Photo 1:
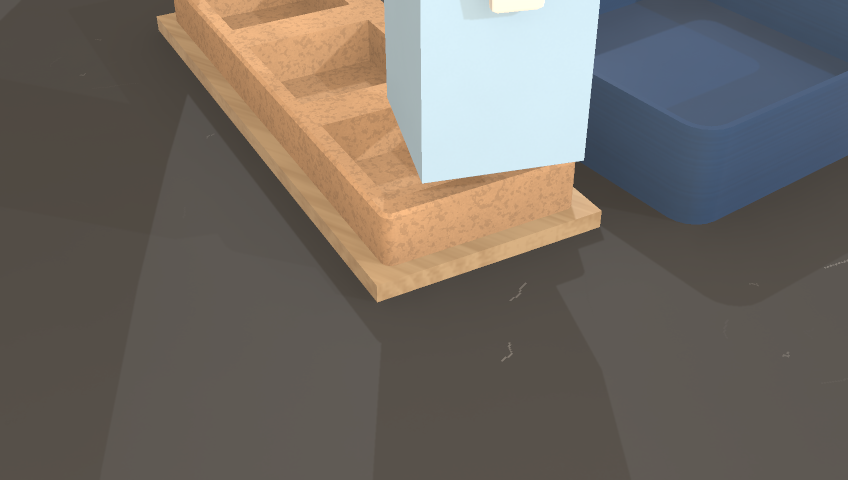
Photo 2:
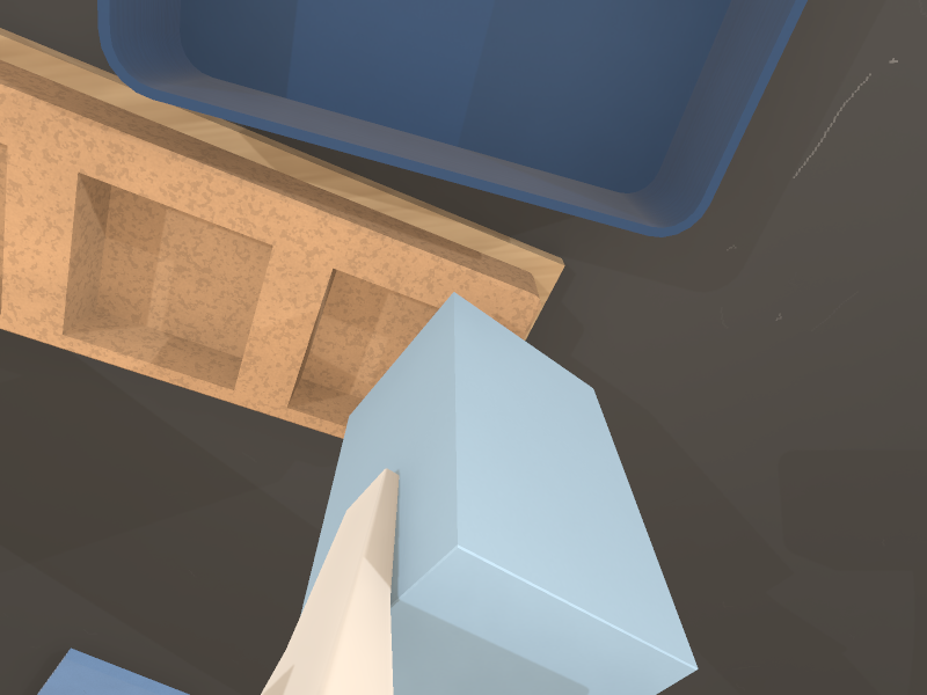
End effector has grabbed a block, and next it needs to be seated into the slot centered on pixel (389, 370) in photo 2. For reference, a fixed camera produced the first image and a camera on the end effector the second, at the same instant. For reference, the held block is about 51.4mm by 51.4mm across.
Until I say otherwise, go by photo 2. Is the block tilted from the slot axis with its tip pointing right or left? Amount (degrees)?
1° left

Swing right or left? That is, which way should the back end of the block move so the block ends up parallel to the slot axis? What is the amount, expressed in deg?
1° left

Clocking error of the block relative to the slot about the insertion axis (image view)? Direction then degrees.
CW 15 deg

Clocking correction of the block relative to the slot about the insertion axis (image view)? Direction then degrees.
CCW 15 deg

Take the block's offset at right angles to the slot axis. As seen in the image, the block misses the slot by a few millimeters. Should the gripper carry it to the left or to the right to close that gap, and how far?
To the left, 25.4 mm

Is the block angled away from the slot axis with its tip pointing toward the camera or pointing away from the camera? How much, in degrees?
2° toward

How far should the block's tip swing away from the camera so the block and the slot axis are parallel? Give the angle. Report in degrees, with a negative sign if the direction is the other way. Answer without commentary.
2
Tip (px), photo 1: (481, 128)
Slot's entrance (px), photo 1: (423, 141)
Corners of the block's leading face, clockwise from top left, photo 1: (387, 98), (533, 79), (583, 161), (422, 184)
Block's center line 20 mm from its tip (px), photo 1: (483, 73)
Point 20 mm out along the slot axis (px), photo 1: (423, 89)
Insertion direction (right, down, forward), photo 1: [0.00, 0.81, 0.59]
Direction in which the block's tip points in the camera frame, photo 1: [0.00, 0.78, 0.62]
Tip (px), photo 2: (470, 401)
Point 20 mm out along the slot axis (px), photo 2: (381, 406)
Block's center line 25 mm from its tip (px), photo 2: (473, 459)
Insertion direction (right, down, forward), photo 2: [0.00, -0.48, 0.88]
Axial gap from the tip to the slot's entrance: 15.2 mm
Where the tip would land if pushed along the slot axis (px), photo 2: (469, 375)
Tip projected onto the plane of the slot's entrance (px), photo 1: (480, 168)
